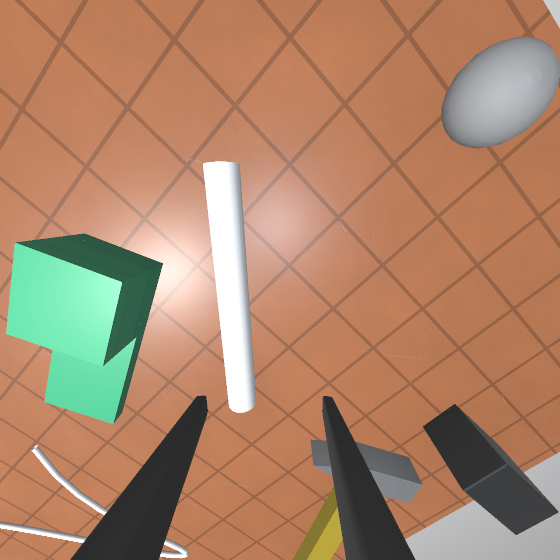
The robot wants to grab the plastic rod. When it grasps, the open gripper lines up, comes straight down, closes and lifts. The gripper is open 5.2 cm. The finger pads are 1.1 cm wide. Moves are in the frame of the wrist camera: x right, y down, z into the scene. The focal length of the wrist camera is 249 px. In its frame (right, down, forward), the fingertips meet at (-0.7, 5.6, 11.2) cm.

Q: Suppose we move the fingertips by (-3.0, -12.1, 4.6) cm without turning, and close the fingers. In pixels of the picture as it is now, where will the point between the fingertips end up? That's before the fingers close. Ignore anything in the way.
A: (221, 177)

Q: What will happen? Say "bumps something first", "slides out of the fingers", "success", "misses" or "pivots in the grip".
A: success

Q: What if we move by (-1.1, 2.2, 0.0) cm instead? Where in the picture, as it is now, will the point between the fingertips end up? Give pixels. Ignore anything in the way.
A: (240, 453)

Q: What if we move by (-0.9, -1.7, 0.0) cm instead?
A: (244, 365)

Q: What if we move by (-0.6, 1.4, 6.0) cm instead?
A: (261, 381)

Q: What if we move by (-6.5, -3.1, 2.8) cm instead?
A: (151, 324)

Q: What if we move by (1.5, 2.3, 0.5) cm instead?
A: (297, 446)

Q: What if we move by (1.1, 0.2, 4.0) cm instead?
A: (287, 374)

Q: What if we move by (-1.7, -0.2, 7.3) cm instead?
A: (247, 352)

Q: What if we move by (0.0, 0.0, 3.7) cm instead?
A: (268, 373)
